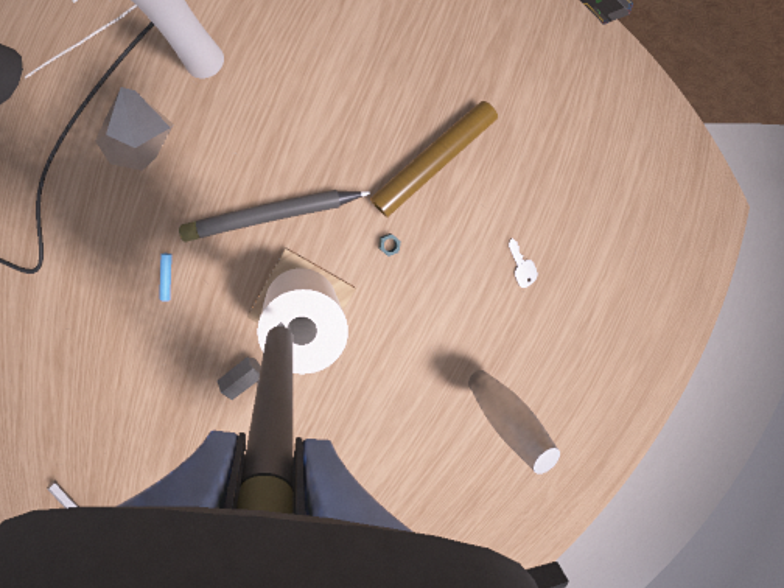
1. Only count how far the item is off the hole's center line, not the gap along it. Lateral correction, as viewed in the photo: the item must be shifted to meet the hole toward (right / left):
Right

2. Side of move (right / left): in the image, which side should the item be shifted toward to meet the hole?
Right

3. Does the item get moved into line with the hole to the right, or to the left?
right

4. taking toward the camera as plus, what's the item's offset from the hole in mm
+8 mm
